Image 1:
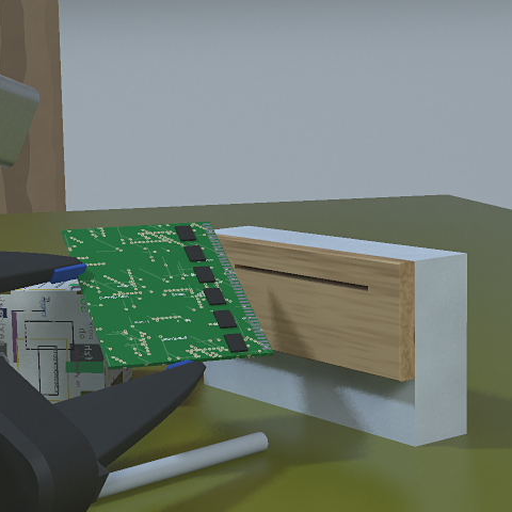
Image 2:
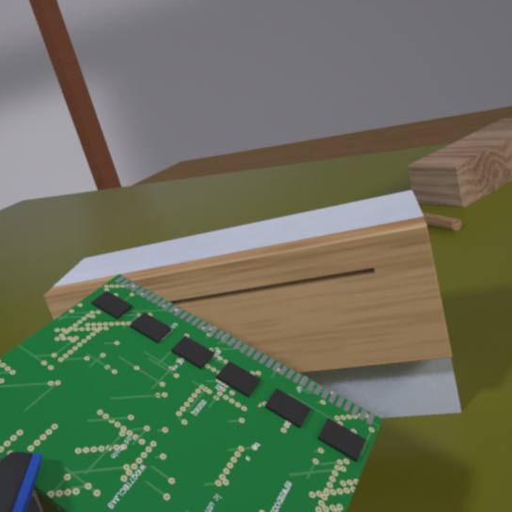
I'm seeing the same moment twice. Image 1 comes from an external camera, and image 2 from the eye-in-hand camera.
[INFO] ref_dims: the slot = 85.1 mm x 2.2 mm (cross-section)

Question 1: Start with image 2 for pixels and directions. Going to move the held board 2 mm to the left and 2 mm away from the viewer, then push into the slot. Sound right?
Not yet. Swing the held board's tail end 15° to the right and 10° toward the viewer, pivoting on its leading end. Turn it 30° anticlockwise, as seen from its tail end. Then make that move, and guide it straight in.
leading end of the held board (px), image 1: (239, 284)
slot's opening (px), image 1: (297, 276)
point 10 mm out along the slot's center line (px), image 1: (278, 279)
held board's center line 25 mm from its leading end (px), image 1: (180, 288)
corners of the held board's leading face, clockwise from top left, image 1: (211, 224), (272, 348), (271, 352), (210, 227)
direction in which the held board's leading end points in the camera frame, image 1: [0.96, -0.06, 0.26]
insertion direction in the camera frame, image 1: [0.83, -0.10, 0.55]
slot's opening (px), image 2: (244, 291)
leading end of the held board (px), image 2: (235, 339)
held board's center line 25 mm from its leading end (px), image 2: (188, 394)
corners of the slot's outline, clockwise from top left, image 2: (137, 306), (369, 268), (370, 274), (139, 311)
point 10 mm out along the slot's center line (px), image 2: (239, 305)
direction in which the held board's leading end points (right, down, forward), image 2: [0.55, -0.38, 0.75]
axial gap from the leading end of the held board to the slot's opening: 33 mm
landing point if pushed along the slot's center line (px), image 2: (252, 288)
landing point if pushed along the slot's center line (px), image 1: (302, 275)
